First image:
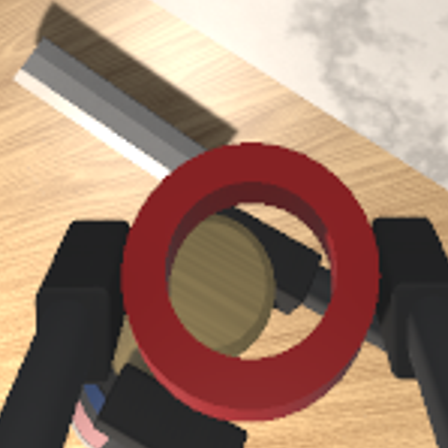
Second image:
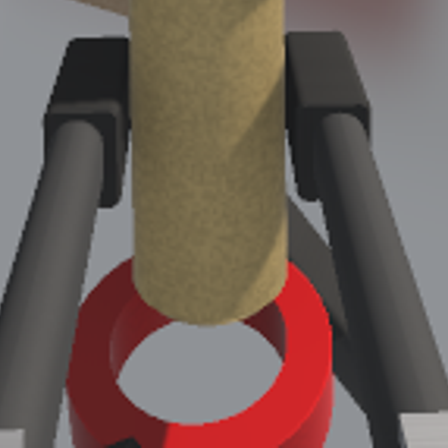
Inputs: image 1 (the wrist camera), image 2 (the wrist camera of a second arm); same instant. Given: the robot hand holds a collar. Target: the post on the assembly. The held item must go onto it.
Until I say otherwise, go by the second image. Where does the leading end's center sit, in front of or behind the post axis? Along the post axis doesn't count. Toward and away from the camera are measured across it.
In front
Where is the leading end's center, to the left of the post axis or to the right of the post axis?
Left
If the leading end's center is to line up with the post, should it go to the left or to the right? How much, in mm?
Right, 1.9 mm
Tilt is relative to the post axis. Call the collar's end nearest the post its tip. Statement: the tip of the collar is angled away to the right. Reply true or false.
false
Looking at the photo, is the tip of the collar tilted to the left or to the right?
To the left.
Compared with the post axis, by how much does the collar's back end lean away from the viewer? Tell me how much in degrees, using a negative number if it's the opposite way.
12
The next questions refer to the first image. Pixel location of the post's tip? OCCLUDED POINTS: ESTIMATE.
(208, 282)
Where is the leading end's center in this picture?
(251, 284)
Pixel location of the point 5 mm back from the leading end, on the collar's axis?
(251, 274)
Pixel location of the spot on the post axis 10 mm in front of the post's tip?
(219, 268)
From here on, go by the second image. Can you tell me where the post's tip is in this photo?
(210, 283)
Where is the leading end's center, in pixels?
(198, 338)
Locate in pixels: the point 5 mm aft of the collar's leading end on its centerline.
(200, 365)
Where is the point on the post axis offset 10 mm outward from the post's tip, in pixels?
(211, 346)
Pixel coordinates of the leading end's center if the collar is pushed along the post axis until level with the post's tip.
(198, 309)
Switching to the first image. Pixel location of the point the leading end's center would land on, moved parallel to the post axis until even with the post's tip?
(245, 290)
